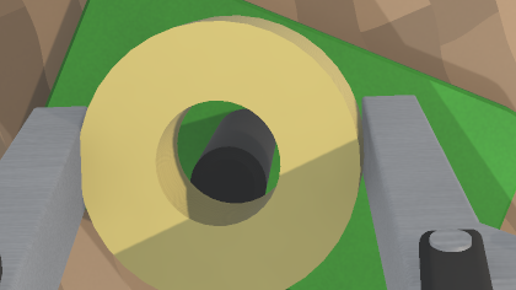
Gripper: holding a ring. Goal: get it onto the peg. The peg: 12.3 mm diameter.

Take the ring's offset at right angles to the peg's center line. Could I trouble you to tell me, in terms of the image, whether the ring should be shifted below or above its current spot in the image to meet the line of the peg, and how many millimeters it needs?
Below, 7.0 mm
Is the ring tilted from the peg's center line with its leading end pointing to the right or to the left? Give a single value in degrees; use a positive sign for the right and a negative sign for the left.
+5
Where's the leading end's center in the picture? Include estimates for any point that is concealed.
[234, 145]
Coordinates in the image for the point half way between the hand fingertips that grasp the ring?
[227, 141]
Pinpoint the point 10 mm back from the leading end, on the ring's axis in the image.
[223, 156]
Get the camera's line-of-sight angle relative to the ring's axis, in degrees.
13°
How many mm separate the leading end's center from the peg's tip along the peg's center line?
Can't tell exactly when looking along the axis: roughly 0 to 17 mm. A side view would help.
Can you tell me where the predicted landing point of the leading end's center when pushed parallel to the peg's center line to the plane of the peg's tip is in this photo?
[235, 142]
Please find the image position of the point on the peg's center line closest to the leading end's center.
[225, 190]
